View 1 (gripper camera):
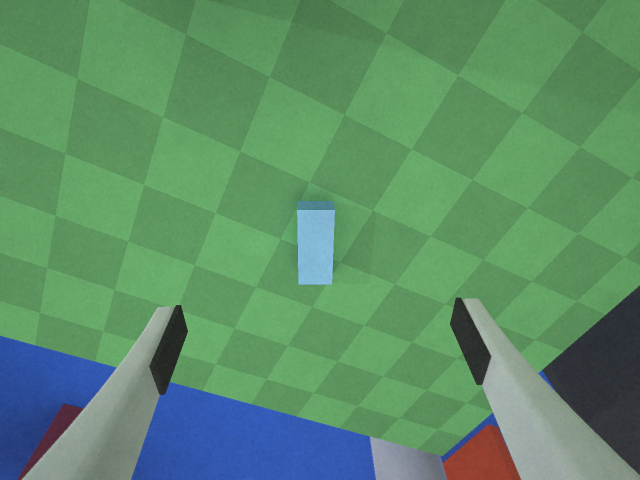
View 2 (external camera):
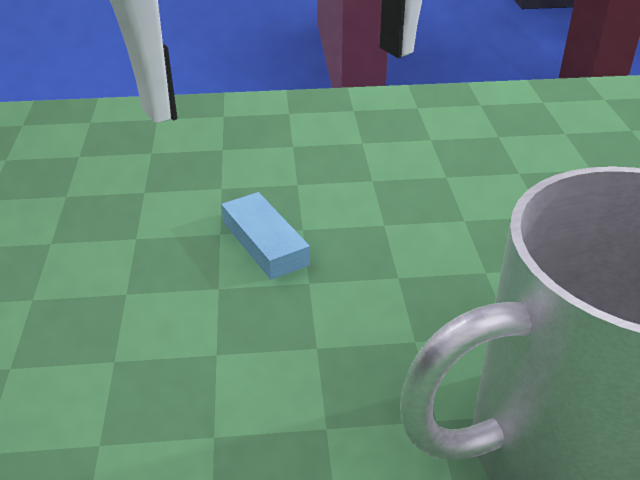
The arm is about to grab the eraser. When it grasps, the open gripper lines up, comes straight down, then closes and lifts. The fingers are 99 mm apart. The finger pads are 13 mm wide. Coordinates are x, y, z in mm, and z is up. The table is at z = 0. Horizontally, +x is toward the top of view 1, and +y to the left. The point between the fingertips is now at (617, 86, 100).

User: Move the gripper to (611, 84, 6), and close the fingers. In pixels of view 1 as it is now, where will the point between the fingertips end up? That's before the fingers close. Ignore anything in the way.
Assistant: (318, 211)

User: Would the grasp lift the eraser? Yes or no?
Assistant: Yes

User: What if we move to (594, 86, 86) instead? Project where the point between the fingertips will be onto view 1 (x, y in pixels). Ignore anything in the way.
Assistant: (318, 332)

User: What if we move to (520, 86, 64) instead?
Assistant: (317, 397)
